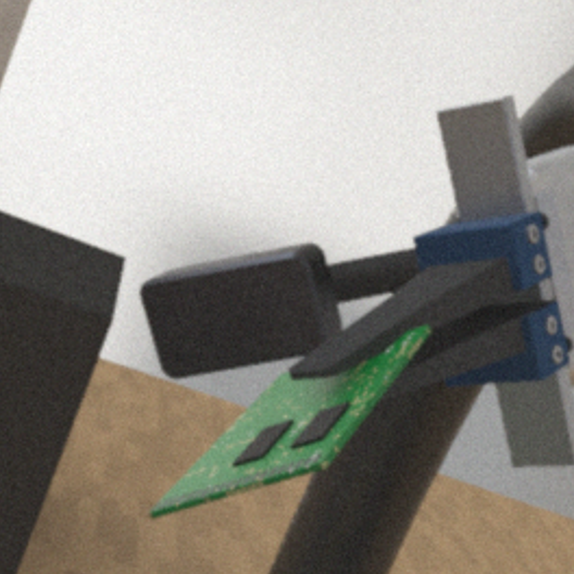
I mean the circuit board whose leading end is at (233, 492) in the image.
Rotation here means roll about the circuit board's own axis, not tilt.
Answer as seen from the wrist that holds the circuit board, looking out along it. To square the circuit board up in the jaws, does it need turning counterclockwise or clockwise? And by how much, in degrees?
Counterclockwise, 10°
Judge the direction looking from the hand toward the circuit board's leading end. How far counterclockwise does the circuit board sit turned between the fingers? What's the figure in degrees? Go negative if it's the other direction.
-10
